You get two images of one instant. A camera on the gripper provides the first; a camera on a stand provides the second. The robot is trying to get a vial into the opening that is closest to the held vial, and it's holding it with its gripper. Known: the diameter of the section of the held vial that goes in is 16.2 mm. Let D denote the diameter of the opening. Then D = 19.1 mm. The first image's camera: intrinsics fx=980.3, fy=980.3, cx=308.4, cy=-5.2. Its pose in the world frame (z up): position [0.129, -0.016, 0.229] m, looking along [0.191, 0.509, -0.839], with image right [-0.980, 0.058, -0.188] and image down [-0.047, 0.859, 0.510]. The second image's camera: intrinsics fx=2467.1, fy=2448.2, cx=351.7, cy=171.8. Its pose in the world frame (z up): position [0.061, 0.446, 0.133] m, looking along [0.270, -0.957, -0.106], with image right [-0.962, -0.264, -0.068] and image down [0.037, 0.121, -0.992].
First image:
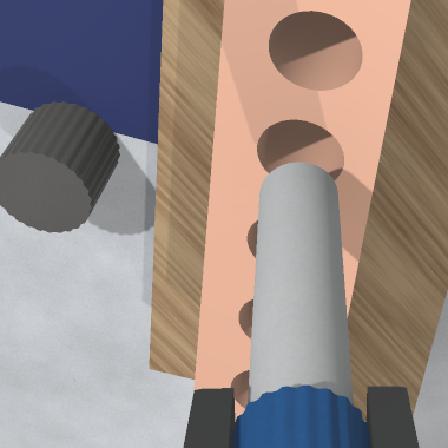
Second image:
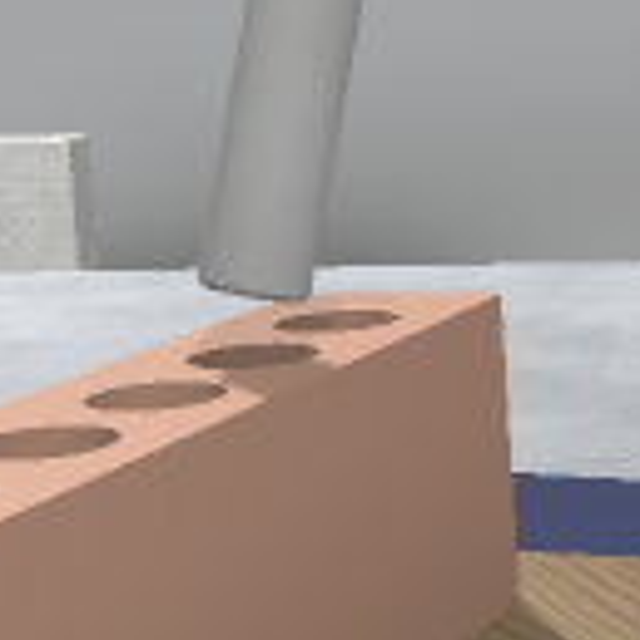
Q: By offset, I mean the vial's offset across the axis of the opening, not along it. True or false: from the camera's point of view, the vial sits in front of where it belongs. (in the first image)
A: False
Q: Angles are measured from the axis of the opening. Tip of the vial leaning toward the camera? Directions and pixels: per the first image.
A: No
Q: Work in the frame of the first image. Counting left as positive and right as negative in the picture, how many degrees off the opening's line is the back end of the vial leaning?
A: -9°
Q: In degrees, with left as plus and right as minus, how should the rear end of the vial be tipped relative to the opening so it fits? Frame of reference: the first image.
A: +9°
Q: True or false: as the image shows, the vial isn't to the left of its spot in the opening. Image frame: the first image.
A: True
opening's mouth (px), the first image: (300, 155)
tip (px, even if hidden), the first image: (298, 193)
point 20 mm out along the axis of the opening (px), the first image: (280, 221)
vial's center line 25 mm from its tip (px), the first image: (299, 270)
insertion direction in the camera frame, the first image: [0.19, -0.51, 0.84]
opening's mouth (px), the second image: (252, 355)
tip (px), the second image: (252, 294)
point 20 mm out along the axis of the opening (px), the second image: (242, 216)
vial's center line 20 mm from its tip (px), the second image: (277, 154)
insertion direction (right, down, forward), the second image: [0.07, 0.99, 0.11]
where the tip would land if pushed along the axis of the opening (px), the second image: (257, 358)
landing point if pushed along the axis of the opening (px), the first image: (307, 163)
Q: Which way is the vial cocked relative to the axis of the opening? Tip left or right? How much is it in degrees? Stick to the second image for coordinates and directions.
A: left, 14°
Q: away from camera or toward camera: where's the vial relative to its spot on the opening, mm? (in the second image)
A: toward camera, 3 mm
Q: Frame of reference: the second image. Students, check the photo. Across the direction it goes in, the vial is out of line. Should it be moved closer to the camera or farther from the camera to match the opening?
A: Farther
